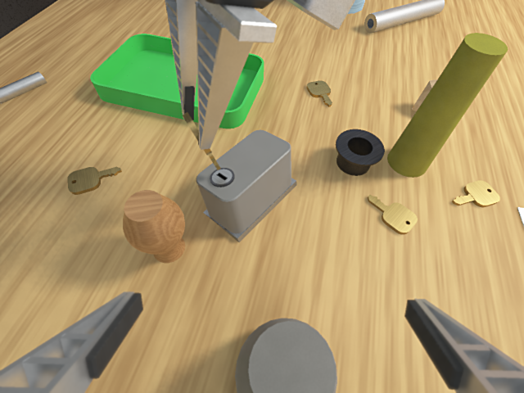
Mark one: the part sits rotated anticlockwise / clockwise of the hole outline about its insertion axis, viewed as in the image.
clockwise

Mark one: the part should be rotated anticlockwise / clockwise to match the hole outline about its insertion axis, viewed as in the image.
anticlockwise

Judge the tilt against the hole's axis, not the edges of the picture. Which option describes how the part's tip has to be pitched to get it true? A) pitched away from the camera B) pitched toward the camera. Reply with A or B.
A

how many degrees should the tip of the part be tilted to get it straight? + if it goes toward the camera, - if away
-7.0°

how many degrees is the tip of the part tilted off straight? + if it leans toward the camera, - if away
+7.0°

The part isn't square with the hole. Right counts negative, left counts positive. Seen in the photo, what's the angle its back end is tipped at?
12.9°

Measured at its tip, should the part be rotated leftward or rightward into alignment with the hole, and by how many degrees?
Leftward, 12.9°
